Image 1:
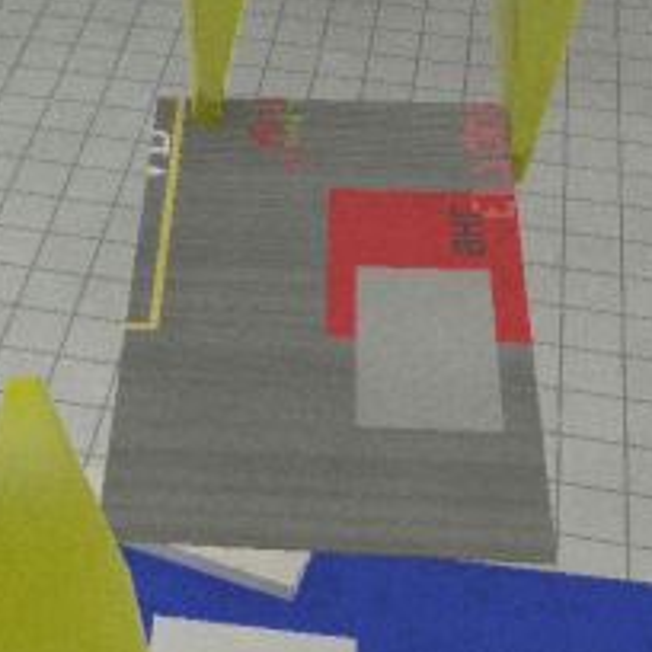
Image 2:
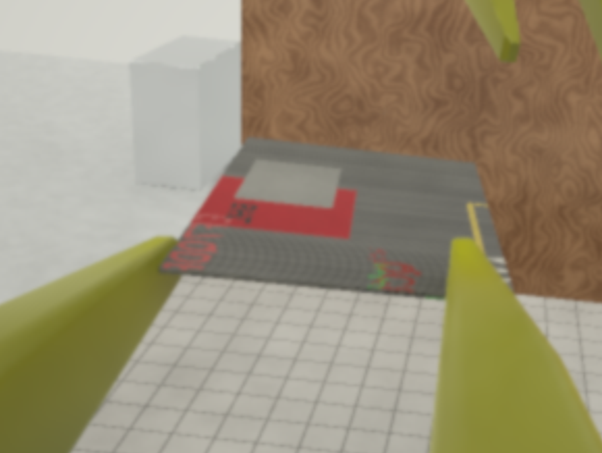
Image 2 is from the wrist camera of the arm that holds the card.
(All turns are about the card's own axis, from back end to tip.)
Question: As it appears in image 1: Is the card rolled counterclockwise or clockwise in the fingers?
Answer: counterclockwise

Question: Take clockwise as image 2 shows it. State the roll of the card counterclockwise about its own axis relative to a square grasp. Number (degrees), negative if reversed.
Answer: -7

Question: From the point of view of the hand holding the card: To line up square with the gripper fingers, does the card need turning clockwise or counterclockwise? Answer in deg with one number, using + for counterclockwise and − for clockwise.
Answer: 7

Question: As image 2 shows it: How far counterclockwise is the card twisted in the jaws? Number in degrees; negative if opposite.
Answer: -7
